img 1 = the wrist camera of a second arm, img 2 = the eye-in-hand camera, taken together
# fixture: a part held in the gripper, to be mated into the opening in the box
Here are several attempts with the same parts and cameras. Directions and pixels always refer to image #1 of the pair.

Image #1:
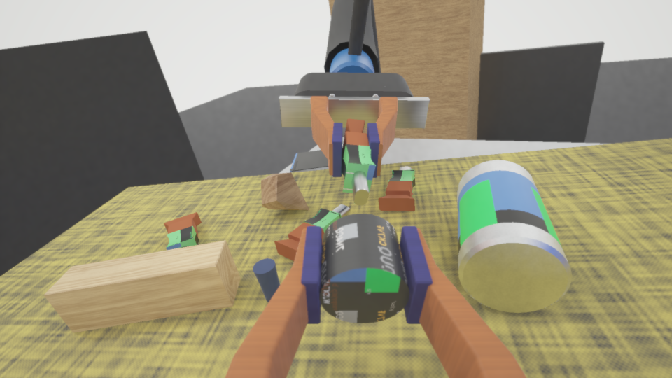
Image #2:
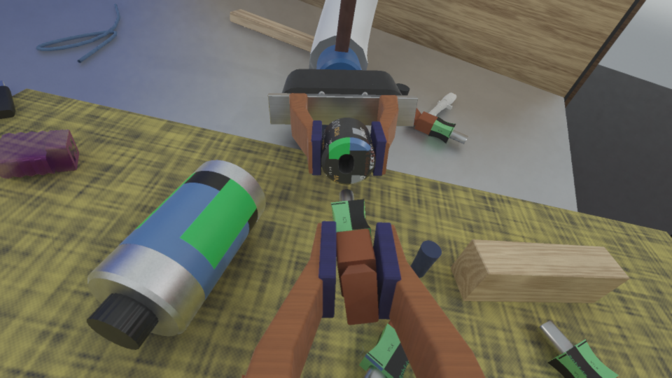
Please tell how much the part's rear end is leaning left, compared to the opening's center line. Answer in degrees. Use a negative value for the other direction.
+2
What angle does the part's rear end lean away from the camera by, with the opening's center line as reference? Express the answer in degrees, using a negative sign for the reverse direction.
-2
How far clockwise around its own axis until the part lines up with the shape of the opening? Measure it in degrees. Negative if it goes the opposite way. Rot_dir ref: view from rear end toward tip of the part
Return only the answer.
+7
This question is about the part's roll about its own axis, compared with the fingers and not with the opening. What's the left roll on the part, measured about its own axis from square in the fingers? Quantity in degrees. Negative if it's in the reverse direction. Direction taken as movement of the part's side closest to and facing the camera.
-8
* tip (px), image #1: (361, 197)
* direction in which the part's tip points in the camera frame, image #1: [0.03, 0.61, -0.79]
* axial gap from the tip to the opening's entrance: 3.14 cm

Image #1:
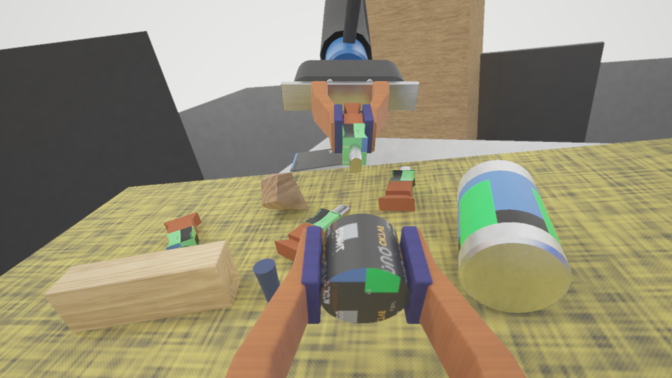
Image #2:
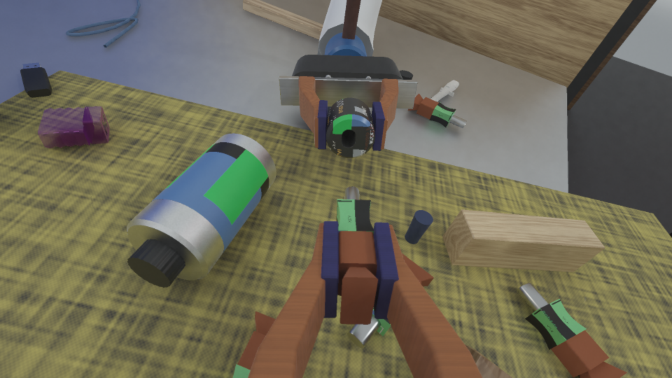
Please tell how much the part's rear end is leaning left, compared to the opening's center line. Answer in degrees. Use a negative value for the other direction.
0
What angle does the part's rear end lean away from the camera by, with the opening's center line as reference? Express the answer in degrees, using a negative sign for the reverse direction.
0
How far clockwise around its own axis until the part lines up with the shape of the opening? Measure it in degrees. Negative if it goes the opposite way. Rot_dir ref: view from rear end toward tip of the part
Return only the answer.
0
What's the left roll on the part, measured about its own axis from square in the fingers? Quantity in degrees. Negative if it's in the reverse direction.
0
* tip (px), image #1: (355, 165)
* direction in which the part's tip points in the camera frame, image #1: [0.00, 0.59, -0.81]
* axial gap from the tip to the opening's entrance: 6.05 cm

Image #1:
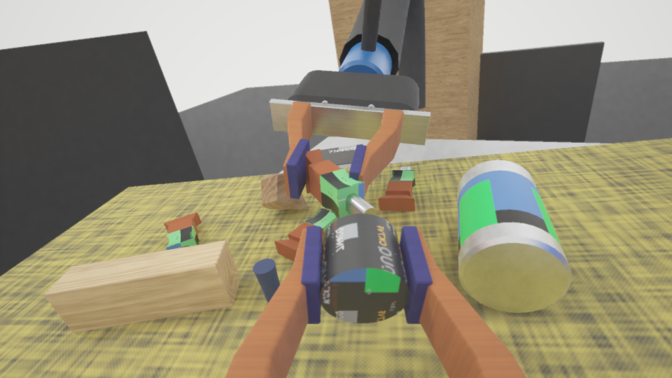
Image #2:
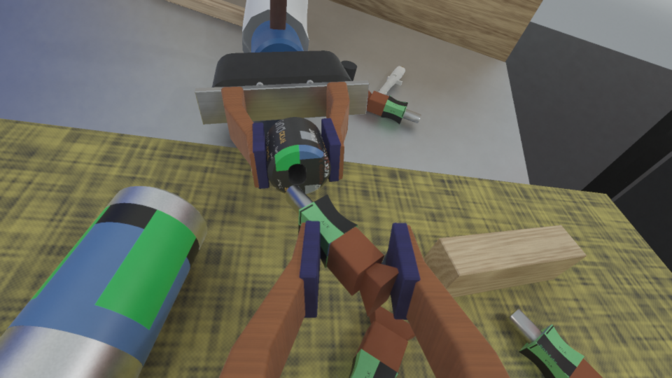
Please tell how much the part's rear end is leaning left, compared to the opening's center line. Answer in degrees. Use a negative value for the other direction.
+30
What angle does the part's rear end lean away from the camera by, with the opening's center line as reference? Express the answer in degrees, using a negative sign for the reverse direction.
+5
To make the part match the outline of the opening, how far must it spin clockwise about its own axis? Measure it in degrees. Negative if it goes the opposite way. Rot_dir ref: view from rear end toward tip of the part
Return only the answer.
0
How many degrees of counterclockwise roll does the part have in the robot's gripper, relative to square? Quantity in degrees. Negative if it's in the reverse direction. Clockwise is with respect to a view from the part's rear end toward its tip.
-5
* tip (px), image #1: (369, 218)
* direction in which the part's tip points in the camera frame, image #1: [0.48, 0.39, -0.79]
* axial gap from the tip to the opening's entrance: 1.39 cm

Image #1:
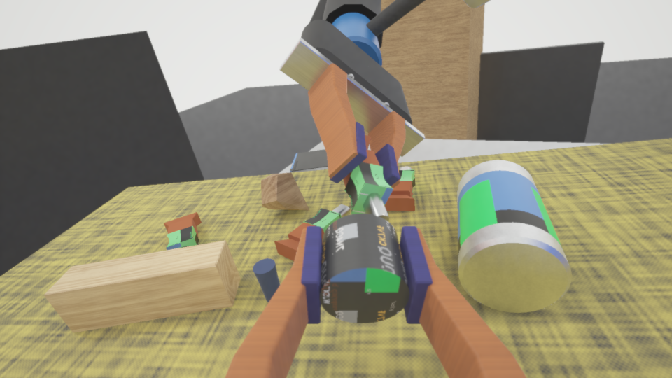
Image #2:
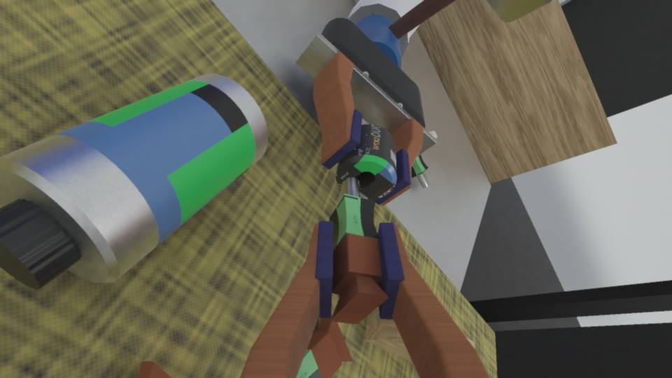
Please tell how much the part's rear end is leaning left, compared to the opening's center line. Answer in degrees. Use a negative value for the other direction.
+8
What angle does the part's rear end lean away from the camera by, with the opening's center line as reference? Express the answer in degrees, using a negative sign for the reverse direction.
-2
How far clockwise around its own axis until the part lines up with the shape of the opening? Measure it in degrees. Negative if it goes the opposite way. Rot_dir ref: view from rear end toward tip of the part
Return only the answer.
+19
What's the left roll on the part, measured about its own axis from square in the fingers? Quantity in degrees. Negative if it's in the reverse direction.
+19
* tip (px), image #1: (380, 223)
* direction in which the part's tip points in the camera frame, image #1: [0.15, 0.60, -0.79]
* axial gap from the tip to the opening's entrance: 0.99 cm

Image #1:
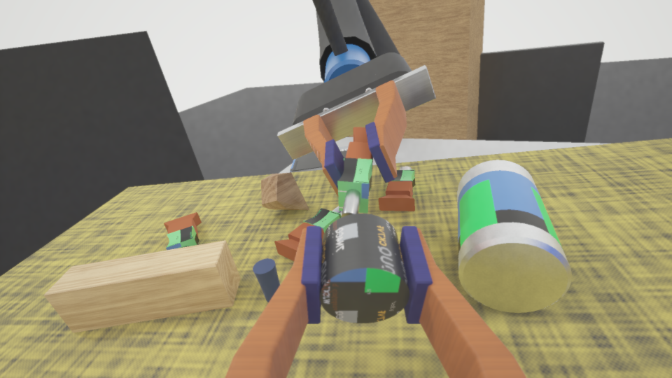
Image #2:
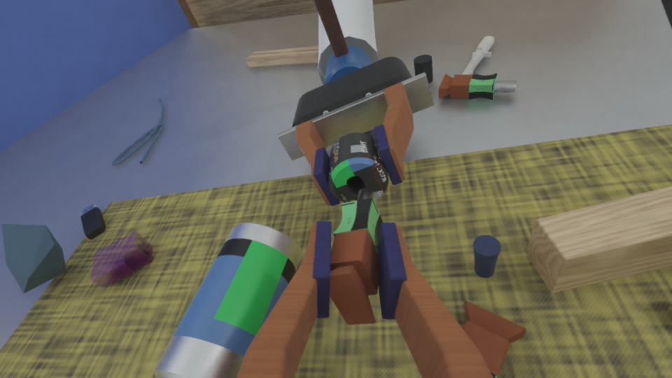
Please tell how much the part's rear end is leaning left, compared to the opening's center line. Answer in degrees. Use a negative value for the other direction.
-10
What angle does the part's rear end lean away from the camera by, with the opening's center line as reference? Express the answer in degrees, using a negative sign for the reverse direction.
-4
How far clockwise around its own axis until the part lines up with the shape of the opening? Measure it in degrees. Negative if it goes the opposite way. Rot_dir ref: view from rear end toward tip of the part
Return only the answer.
-2
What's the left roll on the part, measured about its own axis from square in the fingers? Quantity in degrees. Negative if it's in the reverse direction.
-24
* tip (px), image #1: (349, 220)
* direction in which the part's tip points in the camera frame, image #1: [-0.16, 0.64, -0.75]
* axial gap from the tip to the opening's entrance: 1.17 cm
